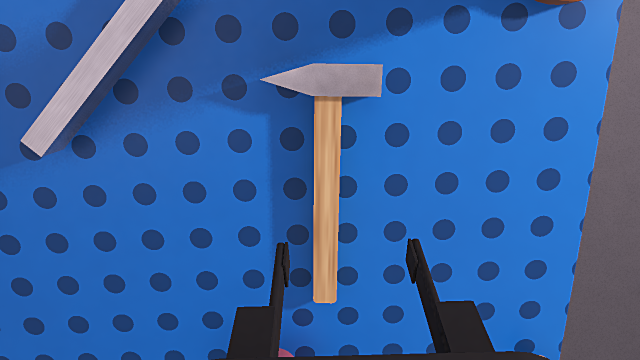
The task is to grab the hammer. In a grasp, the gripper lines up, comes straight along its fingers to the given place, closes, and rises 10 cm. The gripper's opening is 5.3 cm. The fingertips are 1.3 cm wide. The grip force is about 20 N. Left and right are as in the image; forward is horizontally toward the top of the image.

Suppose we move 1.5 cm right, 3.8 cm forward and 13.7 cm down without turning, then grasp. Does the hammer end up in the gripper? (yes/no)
no

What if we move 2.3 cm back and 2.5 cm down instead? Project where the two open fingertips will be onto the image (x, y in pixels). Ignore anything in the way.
(293, 270) and (393, 267)

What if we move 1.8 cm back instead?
(290, 288) and (403, 285)

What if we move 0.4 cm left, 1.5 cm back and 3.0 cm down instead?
(286, 251) and (384, 248)

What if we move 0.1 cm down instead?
(289, 251) and (406, 248)
